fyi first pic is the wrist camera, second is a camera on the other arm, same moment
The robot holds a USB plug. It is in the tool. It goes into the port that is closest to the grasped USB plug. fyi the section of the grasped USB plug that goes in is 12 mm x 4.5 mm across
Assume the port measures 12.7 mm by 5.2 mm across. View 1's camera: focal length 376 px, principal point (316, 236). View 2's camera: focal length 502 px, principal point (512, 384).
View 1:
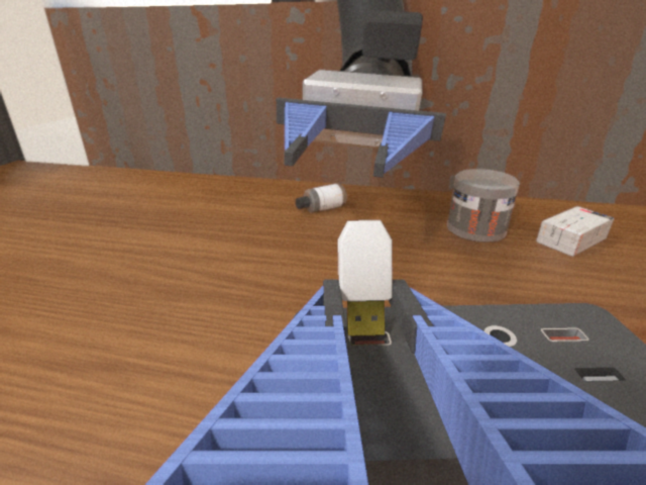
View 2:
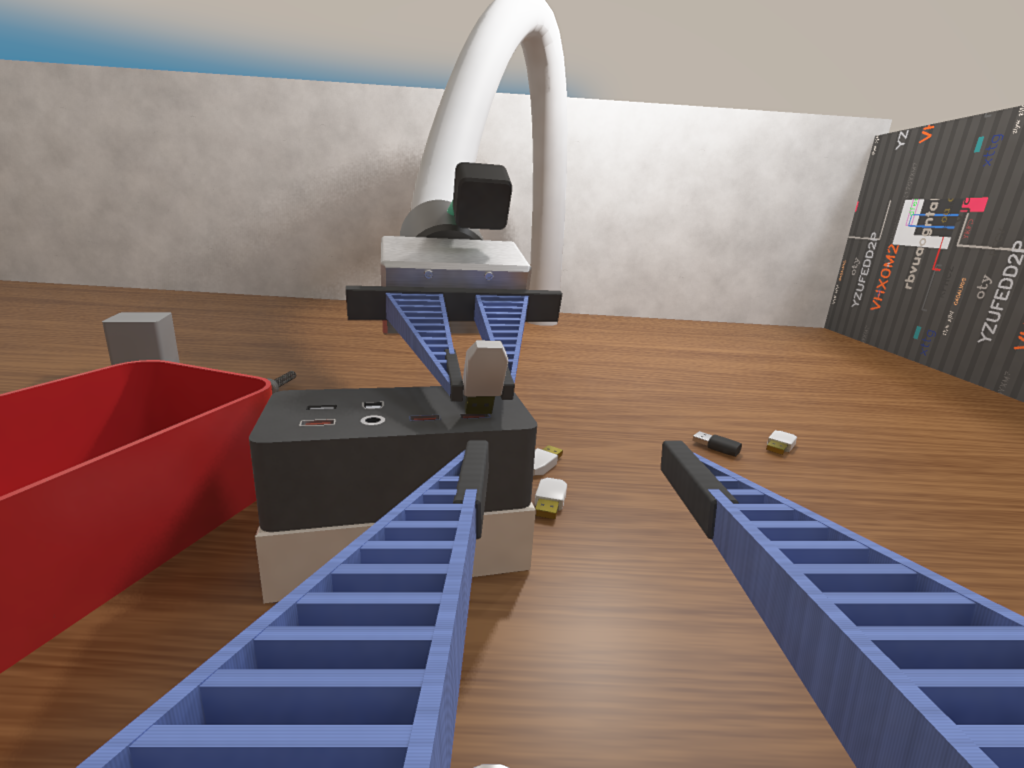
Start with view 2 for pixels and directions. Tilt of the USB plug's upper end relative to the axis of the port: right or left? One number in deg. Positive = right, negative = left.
5

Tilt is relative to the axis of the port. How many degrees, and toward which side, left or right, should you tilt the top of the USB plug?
5 degrees, left
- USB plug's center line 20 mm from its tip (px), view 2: (483, 376)

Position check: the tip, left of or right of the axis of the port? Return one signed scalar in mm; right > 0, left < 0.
1.4

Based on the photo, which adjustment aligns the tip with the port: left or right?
left
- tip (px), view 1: (365, 333)
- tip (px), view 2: (478, 410)

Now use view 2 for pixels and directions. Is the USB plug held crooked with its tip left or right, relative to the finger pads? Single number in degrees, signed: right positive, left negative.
-2
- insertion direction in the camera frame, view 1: [0.00, 0.89, 0.46]
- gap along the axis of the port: 2.3 mm

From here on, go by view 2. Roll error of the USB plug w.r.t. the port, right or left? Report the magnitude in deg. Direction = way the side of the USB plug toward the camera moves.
left, 2°
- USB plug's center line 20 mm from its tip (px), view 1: (364, 273)
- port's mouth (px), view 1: (369, 338)
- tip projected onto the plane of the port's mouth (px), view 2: (478, 415)
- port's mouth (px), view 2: (474, 415)
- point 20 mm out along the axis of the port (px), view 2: (476, 373)
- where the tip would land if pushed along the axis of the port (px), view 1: (365, 338)
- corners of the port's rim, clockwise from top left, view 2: (459, 414), (487, 412), (489, 417), (461, 418)
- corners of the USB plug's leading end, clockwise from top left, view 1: (346, 331), (382, 330), (385, 335), (348, 336)

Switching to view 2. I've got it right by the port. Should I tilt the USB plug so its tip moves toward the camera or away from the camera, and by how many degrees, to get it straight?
Tip toward the camera, 21°
